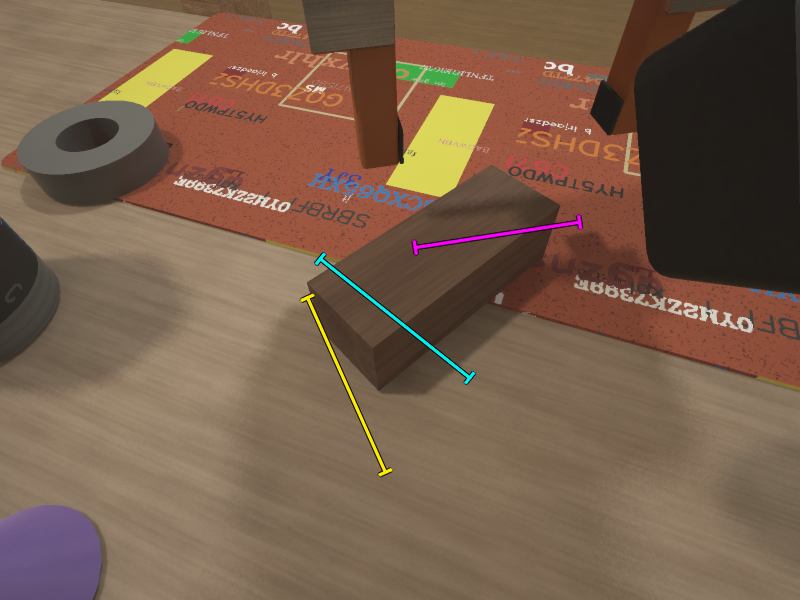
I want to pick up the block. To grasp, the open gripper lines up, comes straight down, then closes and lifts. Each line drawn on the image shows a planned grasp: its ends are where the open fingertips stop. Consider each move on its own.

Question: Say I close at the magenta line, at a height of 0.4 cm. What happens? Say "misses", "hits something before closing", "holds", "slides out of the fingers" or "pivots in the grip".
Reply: hits something before closing

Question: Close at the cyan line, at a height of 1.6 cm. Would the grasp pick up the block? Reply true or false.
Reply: true

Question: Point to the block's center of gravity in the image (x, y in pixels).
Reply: (439, 268)
